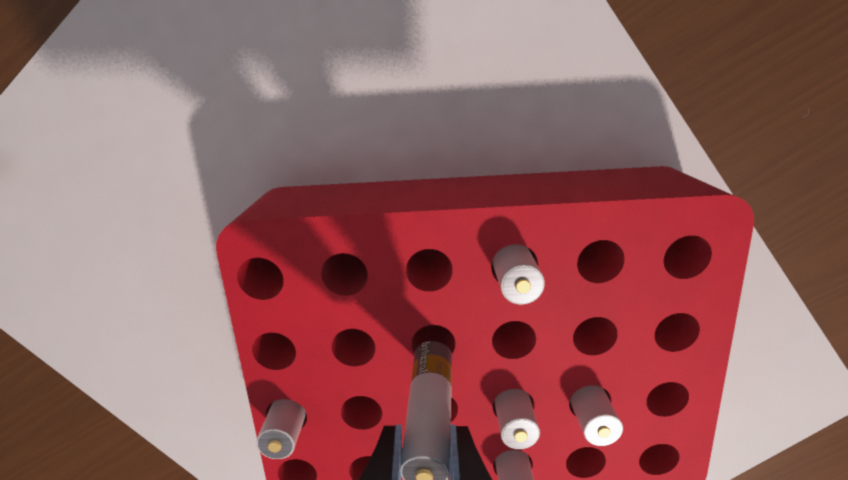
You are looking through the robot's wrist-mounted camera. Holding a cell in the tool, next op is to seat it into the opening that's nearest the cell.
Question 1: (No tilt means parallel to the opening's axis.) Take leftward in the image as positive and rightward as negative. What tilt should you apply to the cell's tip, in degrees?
4°
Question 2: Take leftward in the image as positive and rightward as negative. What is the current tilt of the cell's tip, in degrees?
-4°
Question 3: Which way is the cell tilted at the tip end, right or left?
Right
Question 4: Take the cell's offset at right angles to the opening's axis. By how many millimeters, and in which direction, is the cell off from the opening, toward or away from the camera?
3 mm away from the camera
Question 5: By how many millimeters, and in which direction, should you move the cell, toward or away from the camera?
3 mm toward the camera
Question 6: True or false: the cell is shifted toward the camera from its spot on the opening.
False
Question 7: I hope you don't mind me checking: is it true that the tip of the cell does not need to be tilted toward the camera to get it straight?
Yes
